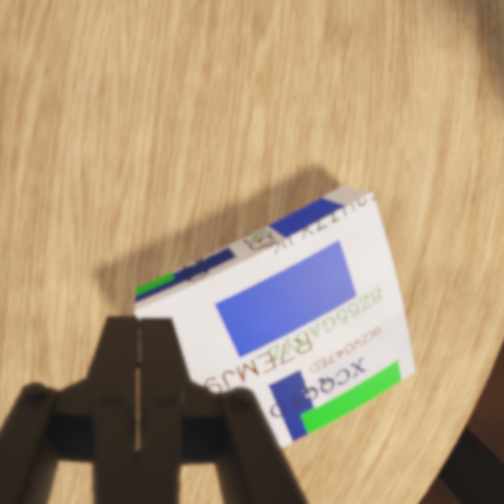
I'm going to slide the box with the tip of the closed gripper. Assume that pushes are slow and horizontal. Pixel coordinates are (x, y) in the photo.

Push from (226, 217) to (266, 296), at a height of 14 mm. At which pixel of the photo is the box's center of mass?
(290, 339)

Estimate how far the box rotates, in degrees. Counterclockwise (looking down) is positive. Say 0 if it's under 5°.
0
